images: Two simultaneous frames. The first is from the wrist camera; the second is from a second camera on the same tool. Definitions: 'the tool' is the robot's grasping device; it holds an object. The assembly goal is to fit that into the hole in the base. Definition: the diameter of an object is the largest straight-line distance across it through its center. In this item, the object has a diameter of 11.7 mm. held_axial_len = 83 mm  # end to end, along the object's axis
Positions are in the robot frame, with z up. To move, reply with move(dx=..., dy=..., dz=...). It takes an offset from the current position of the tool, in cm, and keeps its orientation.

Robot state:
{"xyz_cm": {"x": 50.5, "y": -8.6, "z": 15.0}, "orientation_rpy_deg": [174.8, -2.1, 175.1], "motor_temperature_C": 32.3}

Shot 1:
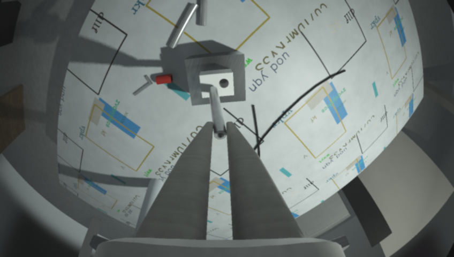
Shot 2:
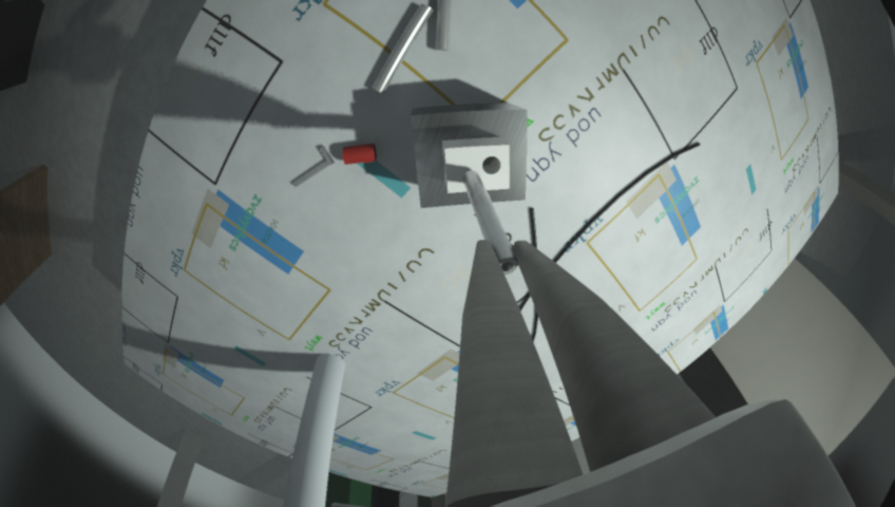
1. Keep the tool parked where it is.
move(dx=0.0, dy=0.0, dz=0.0)
